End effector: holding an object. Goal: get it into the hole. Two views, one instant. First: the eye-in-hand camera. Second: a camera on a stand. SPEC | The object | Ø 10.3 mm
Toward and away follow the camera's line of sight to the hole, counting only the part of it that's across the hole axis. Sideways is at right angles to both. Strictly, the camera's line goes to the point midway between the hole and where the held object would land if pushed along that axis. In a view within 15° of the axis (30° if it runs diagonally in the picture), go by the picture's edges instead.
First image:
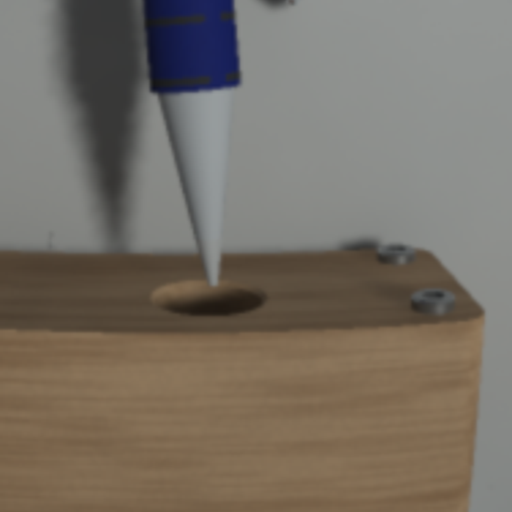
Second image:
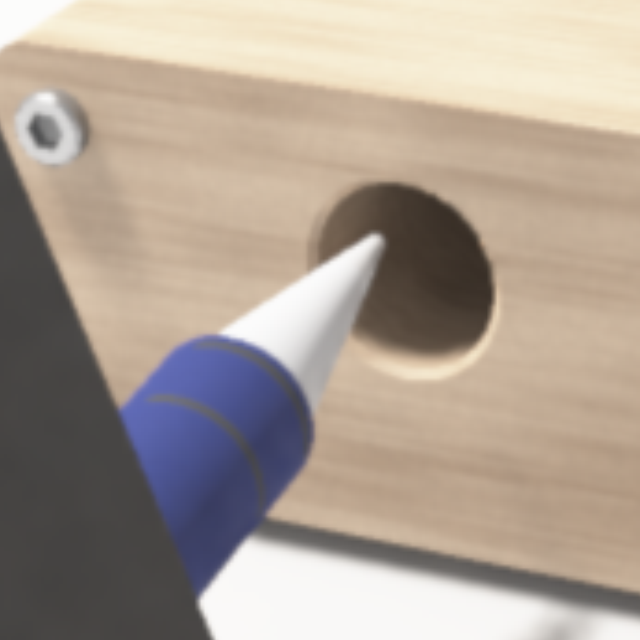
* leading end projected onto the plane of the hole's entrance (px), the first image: (212, 306)
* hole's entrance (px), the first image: (208, 297)

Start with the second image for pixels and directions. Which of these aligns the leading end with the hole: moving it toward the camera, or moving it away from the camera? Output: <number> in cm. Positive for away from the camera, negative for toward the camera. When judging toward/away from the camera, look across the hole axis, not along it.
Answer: 0.2

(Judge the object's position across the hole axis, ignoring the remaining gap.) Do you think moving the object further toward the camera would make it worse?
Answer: Yes
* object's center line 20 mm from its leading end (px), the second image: (253, 390)
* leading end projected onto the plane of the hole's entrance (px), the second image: (395, 226)
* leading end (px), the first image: (213, 285)
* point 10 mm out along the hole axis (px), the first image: (209, 217)
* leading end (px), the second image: (376, 242)

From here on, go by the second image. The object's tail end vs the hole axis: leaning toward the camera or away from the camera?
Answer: toward

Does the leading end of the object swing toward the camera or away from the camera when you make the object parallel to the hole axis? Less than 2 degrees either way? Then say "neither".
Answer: neither
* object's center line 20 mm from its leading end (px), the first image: (198, 114)
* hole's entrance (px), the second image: (401, 279)
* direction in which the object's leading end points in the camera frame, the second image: [0.37, -0.31, 0.87]

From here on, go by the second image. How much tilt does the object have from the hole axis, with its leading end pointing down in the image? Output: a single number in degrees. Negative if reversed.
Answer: -6

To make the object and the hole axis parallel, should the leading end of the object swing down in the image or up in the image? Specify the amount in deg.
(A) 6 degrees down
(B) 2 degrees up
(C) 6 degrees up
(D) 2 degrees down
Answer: A
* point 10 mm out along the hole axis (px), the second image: (330, 341)

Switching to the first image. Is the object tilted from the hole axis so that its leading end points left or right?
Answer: right

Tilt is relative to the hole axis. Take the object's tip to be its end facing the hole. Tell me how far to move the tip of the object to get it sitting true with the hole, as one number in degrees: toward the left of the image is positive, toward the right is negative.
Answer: 5°

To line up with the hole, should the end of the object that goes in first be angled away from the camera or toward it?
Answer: away

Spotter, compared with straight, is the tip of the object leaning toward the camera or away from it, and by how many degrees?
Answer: Toward the camera, 3°
